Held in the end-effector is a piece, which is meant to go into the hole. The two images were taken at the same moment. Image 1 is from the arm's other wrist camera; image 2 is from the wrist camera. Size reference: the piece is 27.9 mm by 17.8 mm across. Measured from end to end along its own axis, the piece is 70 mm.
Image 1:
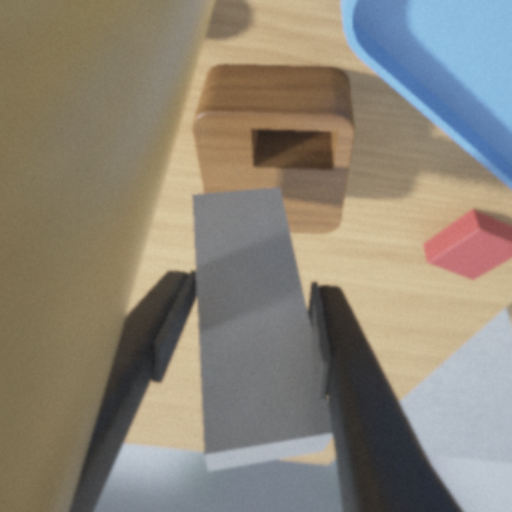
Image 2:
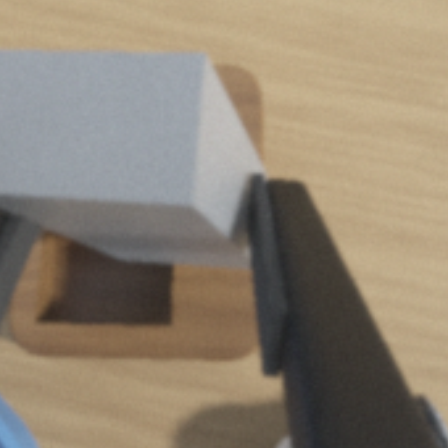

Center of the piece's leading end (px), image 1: (236, 208)
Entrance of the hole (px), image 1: (293, 150)
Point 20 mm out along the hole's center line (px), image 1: (292, 194)
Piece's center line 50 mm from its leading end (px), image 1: (256, 361)
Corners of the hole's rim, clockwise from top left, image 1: (250, 128), (338, 131), (333, 170), (253, 167)
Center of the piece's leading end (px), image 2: (195, 217)
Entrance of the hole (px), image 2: (106, 277)
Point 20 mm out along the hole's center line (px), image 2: (98, 270)
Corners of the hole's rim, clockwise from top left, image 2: (43, 230), (174, 234), (172, 326), (34, 323)
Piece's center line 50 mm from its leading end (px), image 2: (128, 160)
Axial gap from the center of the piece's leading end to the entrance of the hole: 17.7 mm
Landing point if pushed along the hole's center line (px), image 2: (192, 228)
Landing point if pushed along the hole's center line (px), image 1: (242, 169)

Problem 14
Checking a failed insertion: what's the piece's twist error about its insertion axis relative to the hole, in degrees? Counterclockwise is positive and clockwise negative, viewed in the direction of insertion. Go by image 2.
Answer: -3.9°

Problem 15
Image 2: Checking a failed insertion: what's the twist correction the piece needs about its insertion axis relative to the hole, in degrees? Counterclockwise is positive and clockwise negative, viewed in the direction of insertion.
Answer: 3.9°

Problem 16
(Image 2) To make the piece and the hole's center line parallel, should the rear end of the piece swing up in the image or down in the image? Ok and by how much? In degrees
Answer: Down, 1.6°

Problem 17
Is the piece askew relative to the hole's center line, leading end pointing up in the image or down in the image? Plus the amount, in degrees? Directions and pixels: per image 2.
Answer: Down, 1.6°

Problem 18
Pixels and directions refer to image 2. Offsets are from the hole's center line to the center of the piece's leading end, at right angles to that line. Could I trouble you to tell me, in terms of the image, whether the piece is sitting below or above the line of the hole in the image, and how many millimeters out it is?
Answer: Above, 10.0 mm

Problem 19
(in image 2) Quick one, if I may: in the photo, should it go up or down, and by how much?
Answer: Down, 10.0 mm

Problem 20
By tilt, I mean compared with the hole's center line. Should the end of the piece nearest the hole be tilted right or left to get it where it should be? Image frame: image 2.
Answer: left

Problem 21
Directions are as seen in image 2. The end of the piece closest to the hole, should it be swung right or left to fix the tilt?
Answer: It should be swung left.

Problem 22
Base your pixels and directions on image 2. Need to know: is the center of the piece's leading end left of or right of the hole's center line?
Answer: Right
